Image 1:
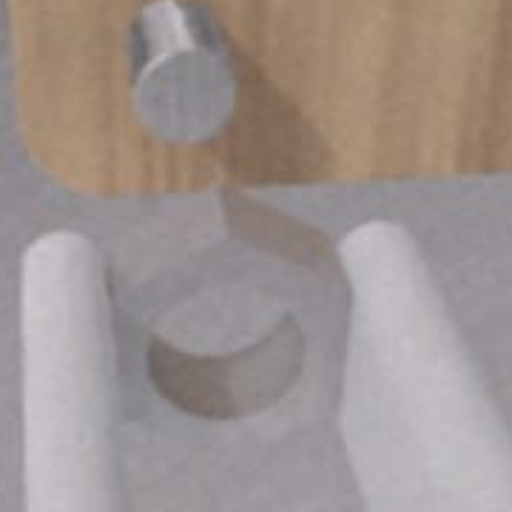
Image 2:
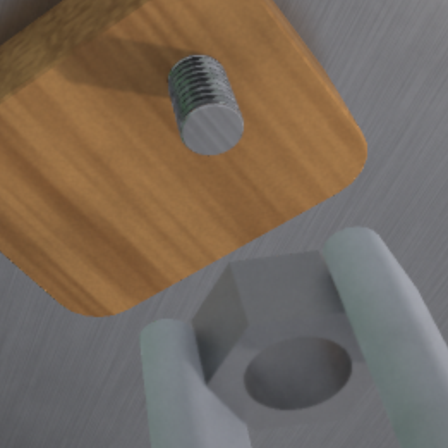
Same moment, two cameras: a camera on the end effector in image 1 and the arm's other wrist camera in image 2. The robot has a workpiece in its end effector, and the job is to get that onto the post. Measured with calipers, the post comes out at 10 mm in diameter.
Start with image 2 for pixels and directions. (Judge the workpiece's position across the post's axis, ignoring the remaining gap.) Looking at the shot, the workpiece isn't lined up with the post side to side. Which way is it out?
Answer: Right
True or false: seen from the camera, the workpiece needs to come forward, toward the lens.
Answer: False
